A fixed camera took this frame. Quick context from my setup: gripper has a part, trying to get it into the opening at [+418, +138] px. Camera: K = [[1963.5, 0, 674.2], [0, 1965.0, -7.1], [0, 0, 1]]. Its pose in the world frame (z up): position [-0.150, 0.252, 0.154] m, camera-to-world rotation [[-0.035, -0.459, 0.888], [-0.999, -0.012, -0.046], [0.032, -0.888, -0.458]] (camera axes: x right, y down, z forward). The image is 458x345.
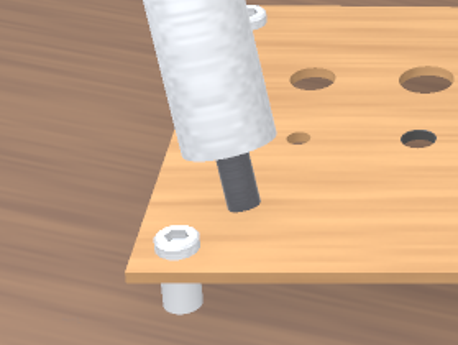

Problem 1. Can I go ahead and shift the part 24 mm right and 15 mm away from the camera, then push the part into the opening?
No. Tilt the part's tail end 9.3 degrees right and 15.4 degrees towards the camera, pivoting on its bottom. Then make that move, and slide it straight in.

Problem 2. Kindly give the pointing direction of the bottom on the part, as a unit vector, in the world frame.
[-0.24, -0.20, -0.95]

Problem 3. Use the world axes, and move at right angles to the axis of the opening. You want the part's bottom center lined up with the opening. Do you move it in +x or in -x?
+x

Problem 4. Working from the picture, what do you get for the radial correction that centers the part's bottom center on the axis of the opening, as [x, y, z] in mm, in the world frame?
[18.5, -21.1, 0.0]

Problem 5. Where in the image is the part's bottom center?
(244,206)

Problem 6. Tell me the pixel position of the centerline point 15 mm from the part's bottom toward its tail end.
(218,98)

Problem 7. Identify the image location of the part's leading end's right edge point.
(261,202)

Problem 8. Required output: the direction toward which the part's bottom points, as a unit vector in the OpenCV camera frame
[0.17, 0.96, 0.24]

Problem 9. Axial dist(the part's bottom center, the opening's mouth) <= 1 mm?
yes

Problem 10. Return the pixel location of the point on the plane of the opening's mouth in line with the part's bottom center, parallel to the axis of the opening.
(245,211)

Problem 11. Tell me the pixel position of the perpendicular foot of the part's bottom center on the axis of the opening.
(418,133)
